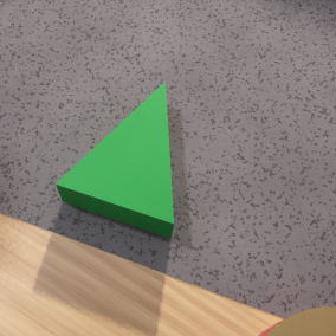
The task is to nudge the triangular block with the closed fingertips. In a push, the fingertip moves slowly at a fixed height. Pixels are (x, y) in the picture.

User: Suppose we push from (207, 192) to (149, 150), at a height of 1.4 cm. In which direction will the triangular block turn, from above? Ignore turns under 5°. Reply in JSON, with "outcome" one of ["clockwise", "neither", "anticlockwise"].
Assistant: {"outcome": "anticlockwise"}

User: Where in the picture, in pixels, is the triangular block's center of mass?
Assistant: (133, 168)
